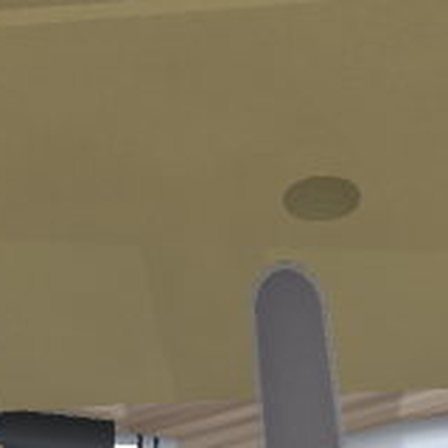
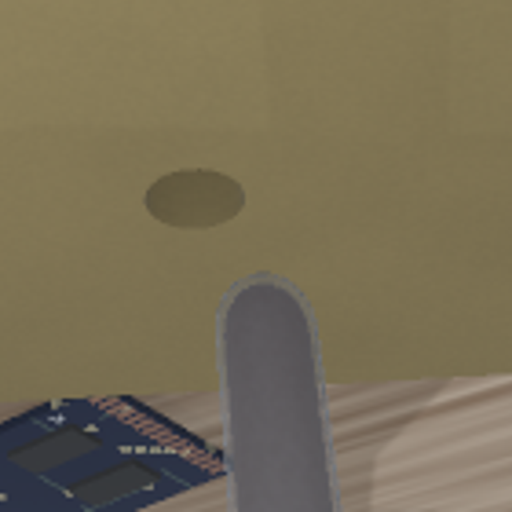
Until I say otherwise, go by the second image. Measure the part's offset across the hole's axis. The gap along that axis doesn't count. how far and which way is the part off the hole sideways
5.4 mm right

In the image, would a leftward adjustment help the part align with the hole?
Yes
